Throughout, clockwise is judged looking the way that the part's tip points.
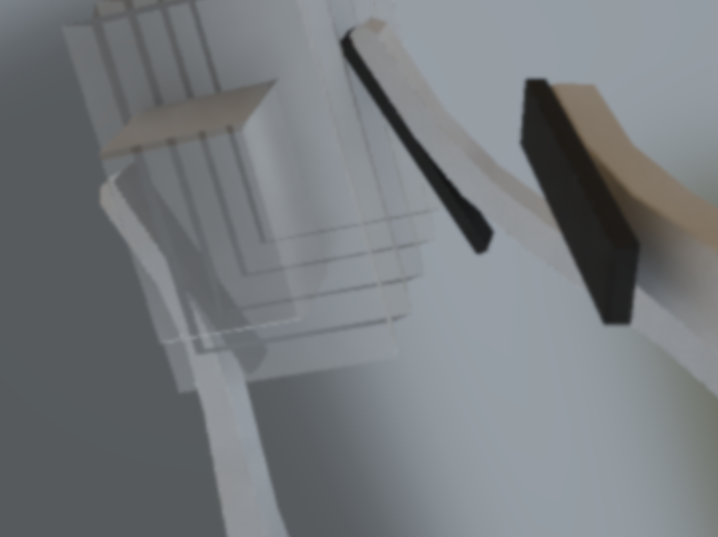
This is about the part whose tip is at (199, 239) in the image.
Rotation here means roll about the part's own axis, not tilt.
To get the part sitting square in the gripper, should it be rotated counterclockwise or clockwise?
Clockwise
